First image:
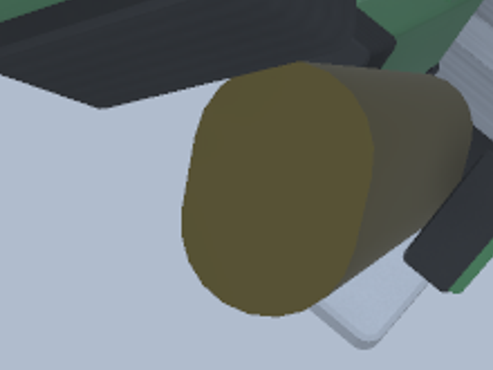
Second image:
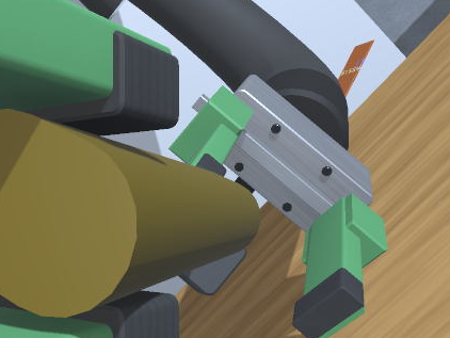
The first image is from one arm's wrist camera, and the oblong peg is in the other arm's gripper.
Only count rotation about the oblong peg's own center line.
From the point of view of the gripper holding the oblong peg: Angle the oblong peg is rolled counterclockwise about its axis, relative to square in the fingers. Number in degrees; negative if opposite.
-25.5
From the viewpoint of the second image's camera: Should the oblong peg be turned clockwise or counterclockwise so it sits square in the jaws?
counterclockwise
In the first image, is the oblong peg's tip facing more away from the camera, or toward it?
toward
